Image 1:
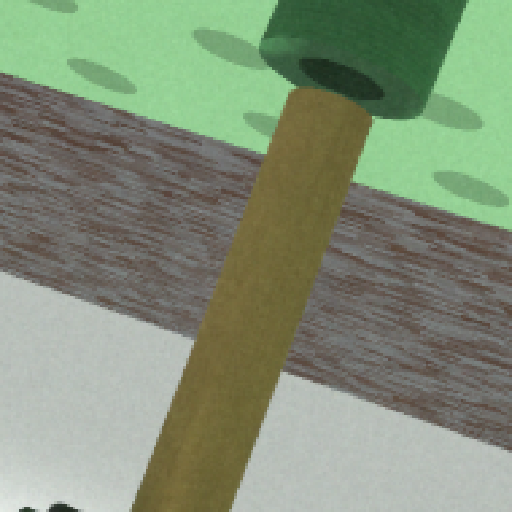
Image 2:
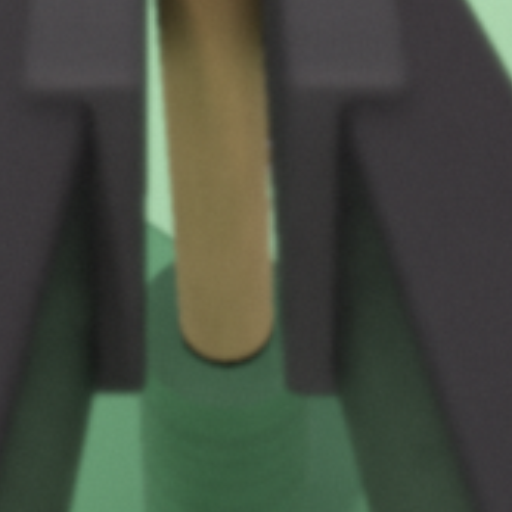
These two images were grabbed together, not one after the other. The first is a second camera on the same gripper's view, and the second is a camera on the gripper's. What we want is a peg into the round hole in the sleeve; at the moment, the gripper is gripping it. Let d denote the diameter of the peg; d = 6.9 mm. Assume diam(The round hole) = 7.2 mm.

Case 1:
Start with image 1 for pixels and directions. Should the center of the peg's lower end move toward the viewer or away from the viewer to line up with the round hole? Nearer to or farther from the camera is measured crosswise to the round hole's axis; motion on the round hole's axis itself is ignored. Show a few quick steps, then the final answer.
Image 1: tip at x=330, y=108, round hole at x=340, y=79
Image 2: tip at x=226, y=317, round hole at x=225, y=325
Let g be the gap along the axis, d the offset away from image 1's camera, and s the offset to the right in image 1
s ≈ 0.1 mm
In image 1 it looks 2.4 mm out along the axis: 0.95 g + 0.3 d = 2.4
In image 2 it looks 0.6 mm out along the axis: 0.51 g + 0.84 d - 0.16 s = 0.6
Solving: g = 2.8 mm, d = -1.0 mm
Answer: away

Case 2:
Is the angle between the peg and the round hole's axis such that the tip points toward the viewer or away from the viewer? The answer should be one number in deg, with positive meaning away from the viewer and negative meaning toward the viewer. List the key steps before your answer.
Tip at x=330, y=108
30 mm back along its center line: x=196, y=468
If it were straight, that would be at x=182, y=465
The difference has a component of 1.9 px toward the viewer
At about 1.47 px/mm, that's 1.9 / 1.47 = 1.3 mm
Its rear end leans asin(1.3 / 30) = 2° that way, so its tip points away from the viewer
Answer: +2

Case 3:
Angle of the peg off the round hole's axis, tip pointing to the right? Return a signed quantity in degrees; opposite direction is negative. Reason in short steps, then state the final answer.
Tip at x=330, y=108
30 mm back along its center line: x=196, y=468
If it were straight, that would be at x=182, y=465
The difference has a component of 13.7 px to the right
At about 13.52 px/mm, that's 13.7 / 13.52 = 1.0 mm
Its rear end leans asin(1.0 / 30) = 2° that way, so its tip points to the left
Answer: -2
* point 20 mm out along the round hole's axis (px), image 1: x=244, y=310
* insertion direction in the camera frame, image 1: [0.39, -0.90, 0.21]
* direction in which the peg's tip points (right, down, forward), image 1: [0.36, -0.90, 0.25]
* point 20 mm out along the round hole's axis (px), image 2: x=225, y=174
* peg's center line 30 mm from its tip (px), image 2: x=213, y=95
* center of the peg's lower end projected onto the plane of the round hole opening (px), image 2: x=226, y=337
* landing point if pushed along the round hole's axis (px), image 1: x=344, y=76

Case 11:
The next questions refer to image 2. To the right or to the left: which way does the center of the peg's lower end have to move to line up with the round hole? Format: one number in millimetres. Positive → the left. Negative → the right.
0.0

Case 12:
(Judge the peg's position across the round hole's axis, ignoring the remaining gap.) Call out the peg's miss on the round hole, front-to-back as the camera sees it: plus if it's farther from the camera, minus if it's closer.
-1.0 mm
